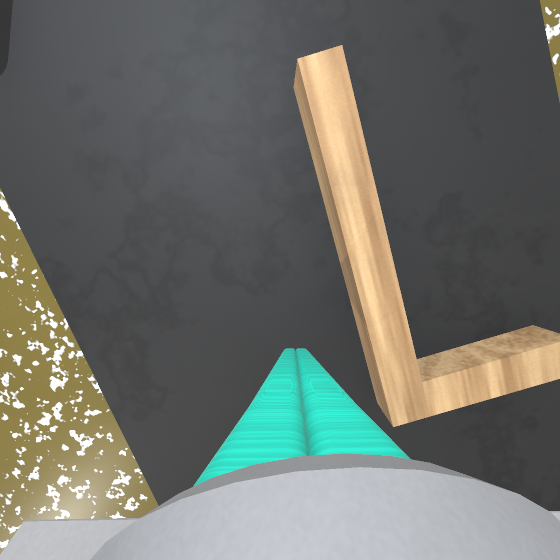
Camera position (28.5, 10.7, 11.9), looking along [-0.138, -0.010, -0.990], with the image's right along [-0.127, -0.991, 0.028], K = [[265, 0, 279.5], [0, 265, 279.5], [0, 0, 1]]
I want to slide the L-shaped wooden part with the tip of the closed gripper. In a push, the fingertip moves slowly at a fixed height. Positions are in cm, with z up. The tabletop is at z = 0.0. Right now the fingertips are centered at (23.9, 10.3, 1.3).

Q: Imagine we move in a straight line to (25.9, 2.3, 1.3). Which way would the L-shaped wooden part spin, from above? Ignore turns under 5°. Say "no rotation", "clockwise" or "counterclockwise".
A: counterclockwise

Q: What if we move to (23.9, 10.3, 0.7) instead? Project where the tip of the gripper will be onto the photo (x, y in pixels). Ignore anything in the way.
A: (294, 347)

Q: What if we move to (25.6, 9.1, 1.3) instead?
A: (320, 311)

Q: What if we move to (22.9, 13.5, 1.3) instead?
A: (224, 385)

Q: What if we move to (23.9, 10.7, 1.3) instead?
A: (285, 354)

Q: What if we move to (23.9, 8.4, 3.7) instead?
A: (357, 374)
